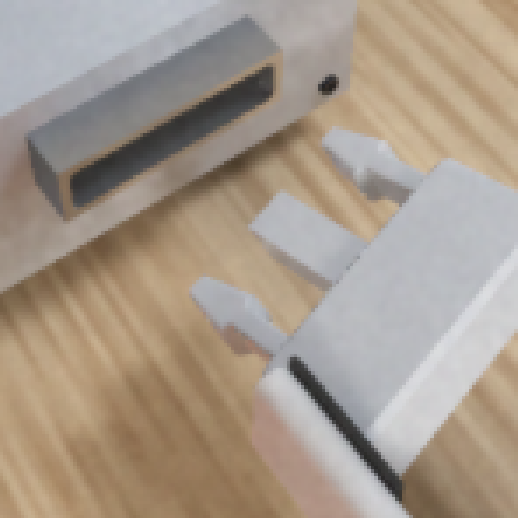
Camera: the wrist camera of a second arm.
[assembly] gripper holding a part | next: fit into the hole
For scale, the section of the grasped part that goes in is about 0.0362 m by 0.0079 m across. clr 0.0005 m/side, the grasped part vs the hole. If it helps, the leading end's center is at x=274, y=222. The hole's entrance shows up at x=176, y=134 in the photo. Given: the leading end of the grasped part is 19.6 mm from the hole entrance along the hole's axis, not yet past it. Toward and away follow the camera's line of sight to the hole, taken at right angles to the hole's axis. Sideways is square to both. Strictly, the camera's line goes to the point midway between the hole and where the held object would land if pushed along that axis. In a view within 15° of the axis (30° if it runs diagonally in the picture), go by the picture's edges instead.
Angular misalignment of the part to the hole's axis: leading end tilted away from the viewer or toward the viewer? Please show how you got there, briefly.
If it were straight, the part would be seen about 64° from end-on
It's seen about 48° from end-on
Its rear end leans 64 - 48 = 16° toward the viewer, so its leading end points away from the viewer
Answer: Away

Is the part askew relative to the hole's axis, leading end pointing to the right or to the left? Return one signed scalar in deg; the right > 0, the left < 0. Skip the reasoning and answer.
-11

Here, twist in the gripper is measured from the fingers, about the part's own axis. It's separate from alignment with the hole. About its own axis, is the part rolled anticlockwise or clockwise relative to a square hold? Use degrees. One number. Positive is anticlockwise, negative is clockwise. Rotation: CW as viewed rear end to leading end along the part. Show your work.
Across its leading end, its midline runs from x=200, y=307 to x=345, y=140
Square in the fingers, that would run from x=187, y=282 to x=355, y=165
So it's rolled about 19° anticlockwise
Answer: 19

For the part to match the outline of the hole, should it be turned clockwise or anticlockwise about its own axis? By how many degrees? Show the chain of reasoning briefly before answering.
Across its leading end, its midline runs from x=200, y=307 to x=345, y=140
Matched to the hole, that would run from x=187, y=284 to x=355, y=164
So it's rolled about 18° anticlockwise
Answer: 18 deg clockwise

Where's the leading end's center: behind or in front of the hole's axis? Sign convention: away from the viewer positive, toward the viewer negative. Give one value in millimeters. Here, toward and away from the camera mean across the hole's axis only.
4.4

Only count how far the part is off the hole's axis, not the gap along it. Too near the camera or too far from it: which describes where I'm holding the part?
Too far from it.

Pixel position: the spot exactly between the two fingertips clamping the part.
x=416, y=307

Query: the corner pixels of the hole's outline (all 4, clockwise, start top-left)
x=68, y=175, x=274, y=60, x=274, y=97, x=74, y=211

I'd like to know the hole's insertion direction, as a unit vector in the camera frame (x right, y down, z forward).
[-0.57, -0.59, 0.57]

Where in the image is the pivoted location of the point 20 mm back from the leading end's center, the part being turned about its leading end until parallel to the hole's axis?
x=362, y=320

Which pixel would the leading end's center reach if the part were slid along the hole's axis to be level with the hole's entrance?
x=197, y=136
